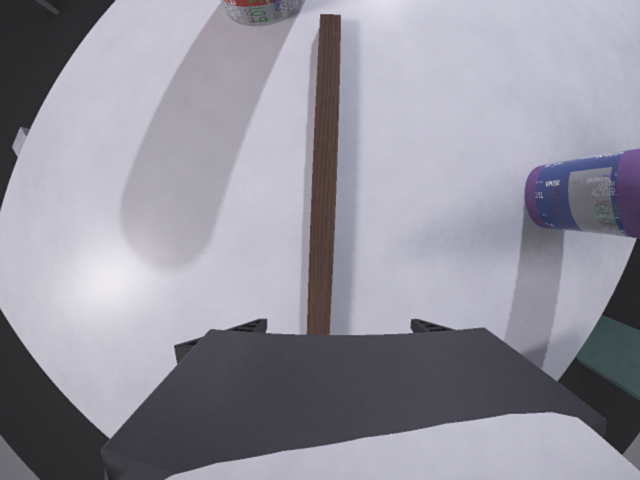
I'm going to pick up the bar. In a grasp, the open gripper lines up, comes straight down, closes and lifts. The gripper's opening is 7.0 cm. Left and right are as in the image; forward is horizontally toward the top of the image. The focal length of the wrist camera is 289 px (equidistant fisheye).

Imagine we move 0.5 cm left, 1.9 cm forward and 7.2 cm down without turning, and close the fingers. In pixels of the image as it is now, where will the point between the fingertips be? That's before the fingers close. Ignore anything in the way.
(326, 261)

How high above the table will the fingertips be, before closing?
0.4 cm

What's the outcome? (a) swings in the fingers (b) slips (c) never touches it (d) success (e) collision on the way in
d
